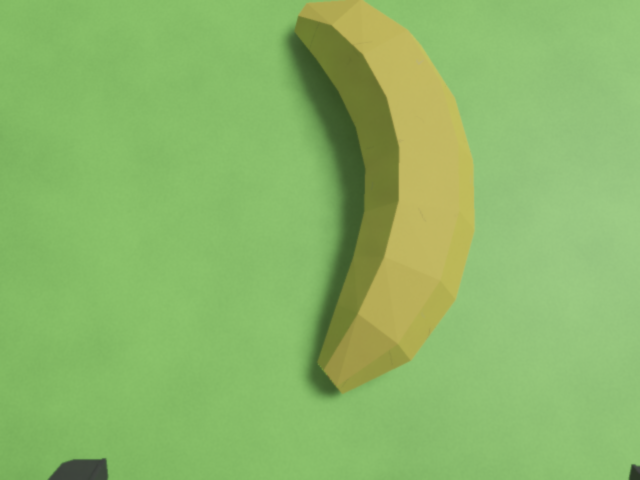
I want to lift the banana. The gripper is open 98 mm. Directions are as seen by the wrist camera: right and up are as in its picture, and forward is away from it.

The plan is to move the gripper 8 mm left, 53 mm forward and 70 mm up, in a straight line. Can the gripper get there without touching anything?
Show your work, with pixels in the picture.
Path of the gripper's tip: [368, 470] to [324, 148]
Height above the table: 64 mm to 30 mm
Nothing is in the way.
Answer: Yes
